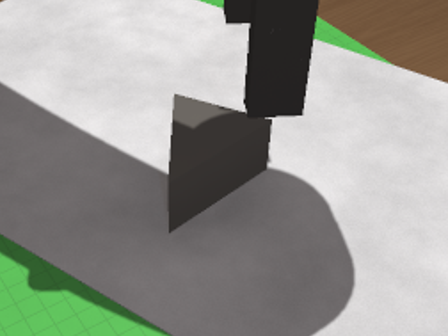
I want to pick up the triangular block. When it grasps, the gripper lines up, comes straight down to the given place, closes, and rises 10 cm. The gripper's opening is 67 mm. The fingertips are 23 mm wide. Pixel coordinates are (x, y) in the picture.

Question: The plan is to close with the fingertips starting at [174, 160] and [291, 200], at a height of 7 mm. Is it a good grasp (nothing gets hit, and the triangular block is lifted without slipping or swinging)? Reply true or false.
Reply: false
